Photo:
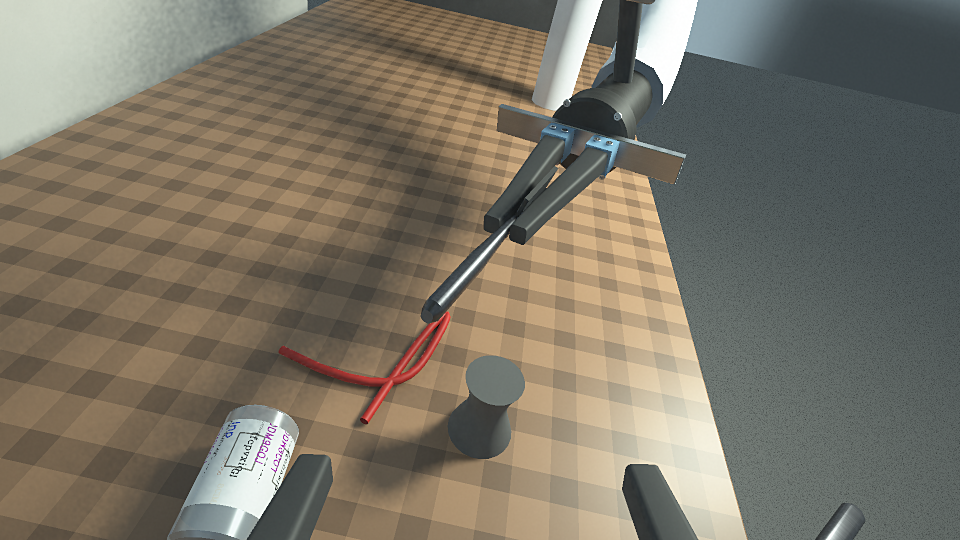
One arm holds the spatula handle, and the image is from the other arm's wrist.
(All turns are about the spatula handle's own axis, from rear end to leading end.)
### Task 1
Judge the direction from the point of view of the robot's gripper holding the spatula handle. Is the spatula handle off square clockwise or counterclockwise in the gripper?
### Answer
Counterclockwise
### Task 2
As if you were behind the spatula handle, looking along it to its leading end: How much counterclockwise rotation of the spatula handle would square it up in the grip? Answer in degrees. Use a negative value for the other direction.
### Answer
-20
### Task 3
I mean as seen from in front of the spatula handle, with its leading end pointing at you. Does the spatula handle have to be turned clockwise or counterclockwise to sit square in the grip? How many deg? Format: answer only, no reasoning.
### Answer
20 degrees counterclockwise
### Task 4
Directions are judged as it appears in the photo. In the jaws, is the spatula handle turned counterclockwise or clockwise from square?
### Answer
Clockwise
